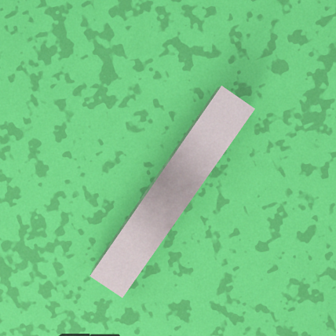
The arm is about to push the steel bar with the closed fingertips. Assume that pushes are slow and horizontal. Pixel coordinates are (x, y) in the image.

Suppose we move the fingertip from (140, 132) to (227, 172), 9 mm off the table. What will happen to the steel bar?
It slides, and turns clockwise by about 35° (seen from above).
